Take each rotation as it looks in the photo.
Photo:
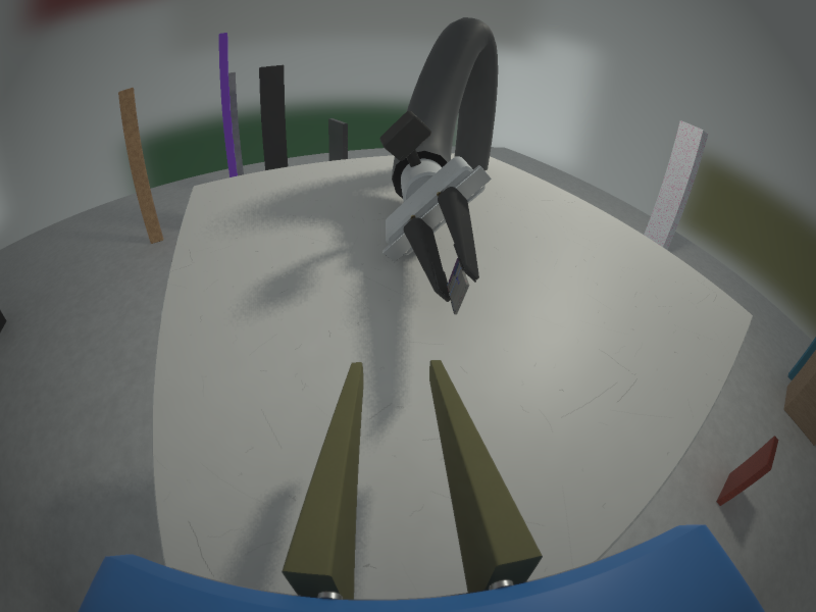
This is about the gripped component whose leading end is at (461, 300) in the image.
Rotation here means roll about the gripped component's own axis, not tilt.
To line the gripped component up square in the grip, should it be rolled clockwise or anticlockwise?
clockwise

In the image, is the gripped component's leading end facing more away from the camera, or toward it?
toward

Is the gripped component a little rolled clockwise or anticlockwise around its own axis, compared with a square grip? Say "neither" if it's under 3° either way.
anticlockwise
